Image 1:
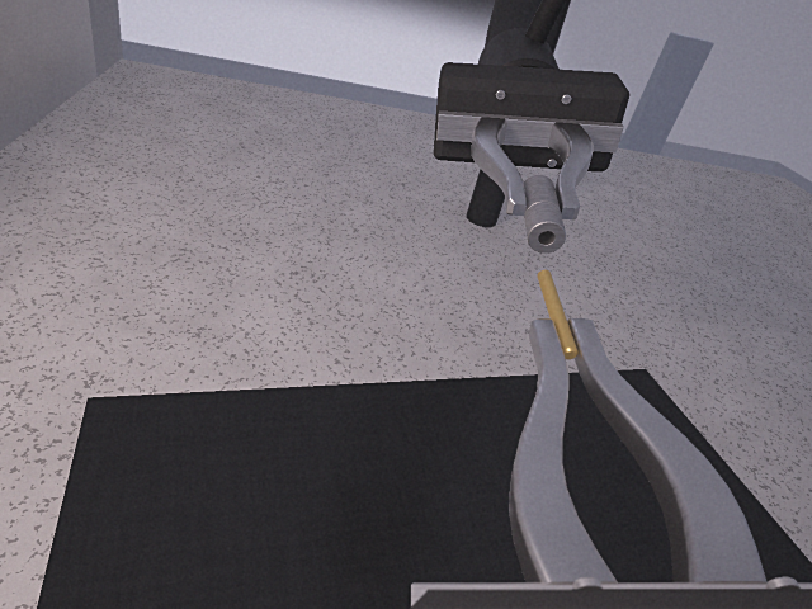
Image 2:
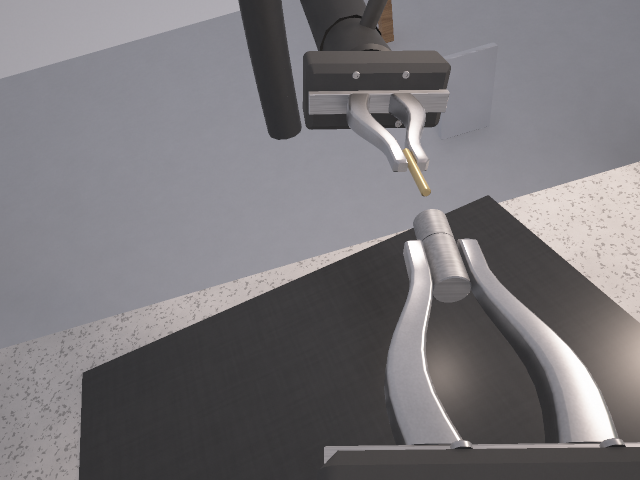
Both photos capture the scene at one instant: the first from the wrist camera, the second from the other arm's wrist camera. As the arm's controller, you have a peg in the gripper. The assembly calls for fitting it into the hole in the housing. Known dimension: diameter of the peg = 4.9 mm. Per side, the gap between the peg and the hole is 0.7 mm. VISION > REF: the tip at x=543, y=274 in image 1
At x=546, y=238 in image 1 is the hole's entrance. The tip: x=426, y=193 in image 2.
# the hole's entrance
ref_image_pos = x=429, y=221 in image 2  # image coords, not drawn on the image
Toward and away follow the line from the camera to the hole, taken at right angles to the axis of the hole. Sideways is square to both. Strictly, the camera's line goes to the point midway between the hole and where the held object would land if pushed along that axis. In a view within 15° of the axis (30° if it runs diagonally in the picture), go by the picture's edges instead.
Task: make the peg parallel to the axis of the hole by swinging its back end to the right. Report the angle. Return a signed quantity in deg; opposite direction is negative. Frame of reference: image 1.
-5.2

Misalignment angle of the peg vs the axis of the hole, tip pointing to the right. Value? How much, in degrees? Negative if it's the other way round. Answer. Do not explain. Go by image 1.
-5.2

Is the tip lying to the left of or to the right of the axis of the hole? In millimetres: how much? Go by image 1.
left, 3.4 mm

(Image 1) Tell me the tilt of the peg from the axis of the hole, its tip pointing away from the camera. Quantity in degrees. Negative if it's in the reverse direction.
-2.1

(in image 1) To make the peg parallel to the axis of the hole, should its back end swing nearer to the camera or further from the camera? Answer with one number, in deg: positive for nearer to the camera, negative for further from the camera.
2.1
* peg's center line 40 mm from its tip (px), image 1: x=569, y=353
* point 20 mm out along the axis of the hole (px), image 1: x=552, y=268
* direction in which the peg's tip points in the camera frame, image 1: [0.01, -0.63, 0.77]
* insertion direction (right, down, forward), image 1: [0.11, -0.62, 0.78]
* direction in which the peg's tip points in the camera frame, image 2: [0.10, 0.64, -0.76]
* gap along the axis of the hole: 23.0 mm
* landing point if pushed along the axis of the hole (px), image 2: x=436, y=223
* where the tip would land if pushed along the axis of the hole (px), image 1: x=537, y=239
